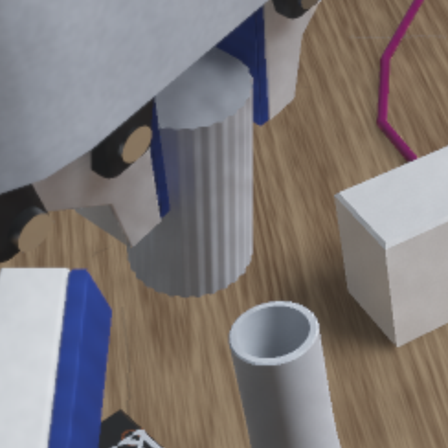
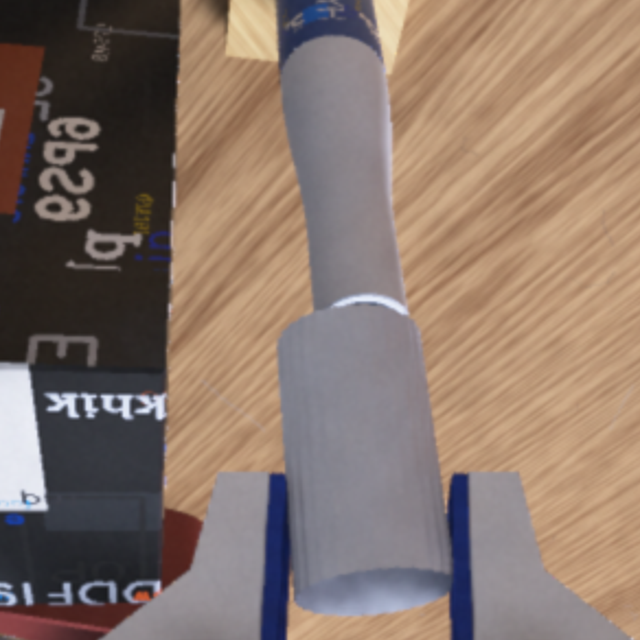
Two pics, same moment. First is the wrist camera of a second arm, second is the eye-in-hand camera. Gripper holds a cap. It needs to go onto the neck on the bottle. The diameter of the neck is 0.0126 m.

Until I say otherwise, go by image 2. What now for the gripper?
Swing the cap's tail end 11 degrees nearer to the camera, pivoting on its leading end. Shift the cap 1.9 mm to the right and 11.0 mm further from the camera. Then guide it straight on.
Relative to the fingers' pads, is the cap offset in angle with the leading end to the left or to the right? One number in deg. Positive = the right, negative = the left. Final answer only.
-6
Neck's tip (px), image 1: (273, 331)
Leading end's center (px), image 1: (190, 250)
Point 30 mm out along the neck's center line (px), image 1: (240, 159)
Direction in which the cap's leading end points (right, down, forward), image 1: [-0.08, 0.74, 0.66]
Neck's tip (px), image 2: (362, 327)
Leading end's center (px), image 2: (348, 341)
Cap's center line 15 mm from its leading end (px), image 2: (361, 459)
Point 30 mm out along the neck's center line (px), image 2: (385, 524)
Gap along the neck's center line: 11.6 mm
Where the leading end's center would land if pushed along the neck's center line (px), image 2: (341, 271)
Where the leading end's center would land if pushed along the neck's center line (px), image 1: (204, 312)
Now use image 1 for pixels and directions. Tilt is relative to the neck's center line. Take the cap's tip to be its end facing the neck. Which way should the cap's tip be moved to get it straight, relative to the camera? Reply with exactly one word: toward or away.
toward
